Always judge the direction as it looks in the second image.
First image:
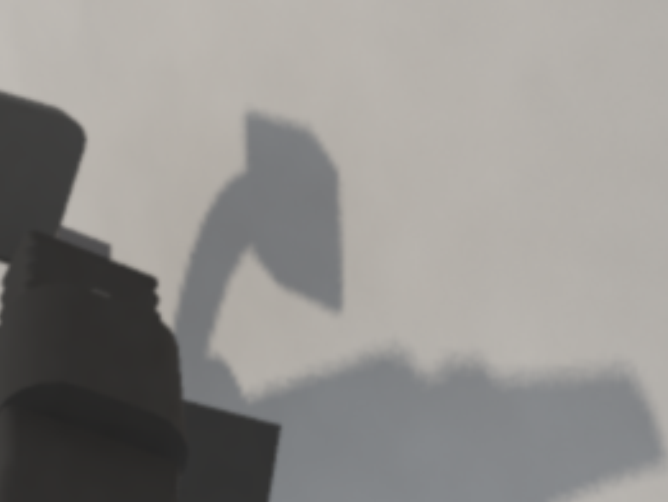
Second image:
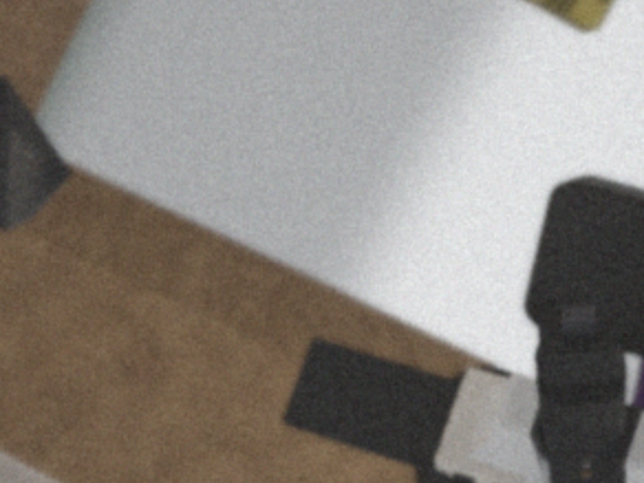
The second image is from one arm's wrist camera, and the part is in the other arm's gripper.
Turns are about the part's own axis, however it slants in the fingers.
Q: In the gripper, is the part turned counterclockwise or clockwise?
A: Counterclockwise
